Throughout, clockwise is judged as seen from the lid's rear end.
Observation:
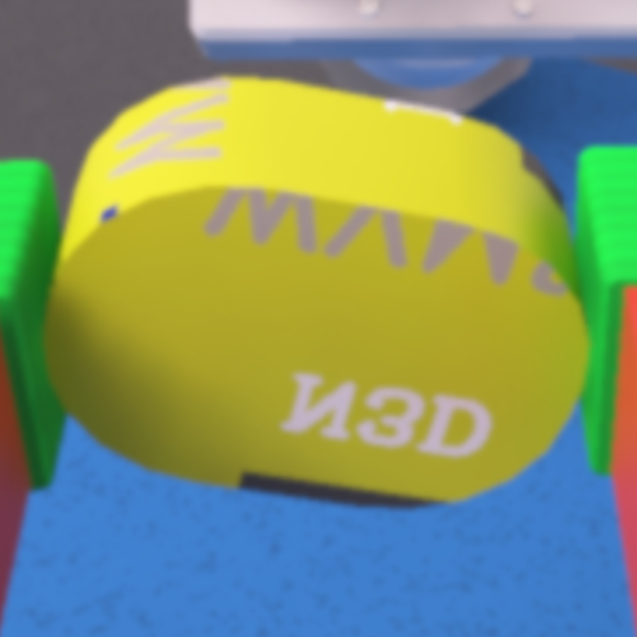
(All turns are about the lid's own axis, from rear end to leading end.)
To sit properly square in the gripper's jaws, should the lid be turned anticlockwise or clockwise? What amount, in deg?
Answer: 14 degrees anticlockwise
